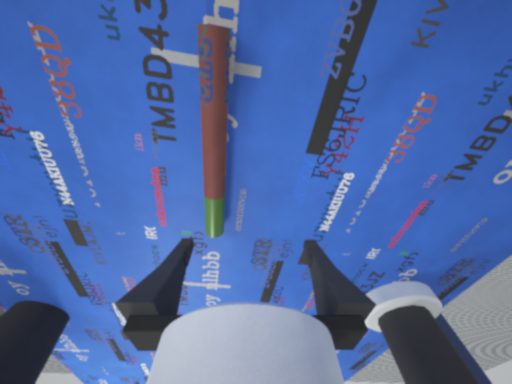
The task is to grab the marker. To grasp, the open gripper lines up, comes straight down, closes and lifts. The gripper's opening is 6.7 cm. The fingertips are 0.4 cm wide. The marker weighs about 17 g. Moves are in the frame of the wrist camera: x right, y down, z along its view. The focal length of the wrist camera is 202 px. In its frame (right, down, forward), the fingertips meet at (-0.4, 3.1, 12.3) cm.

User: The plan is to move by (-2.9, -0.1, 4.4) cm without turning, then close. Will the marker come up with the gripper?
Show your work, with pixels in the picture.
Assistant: Open fingertips: (175, 227) and (256, 228)
Their height above the table: 1.4 cm
Way in: clear.
The fingers overlap it by 0.3 cm from their tips.
They meet a corner or a slope.
That's too steep for friction to hold.
Answer: No.

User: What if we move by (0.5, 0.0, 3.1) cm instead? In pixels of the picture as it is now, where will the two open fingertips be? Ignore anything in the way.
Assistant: (212, 231) and (300, 232)

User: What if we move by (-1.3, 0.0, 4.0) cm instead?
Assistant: (192, 229) and (275, 230)
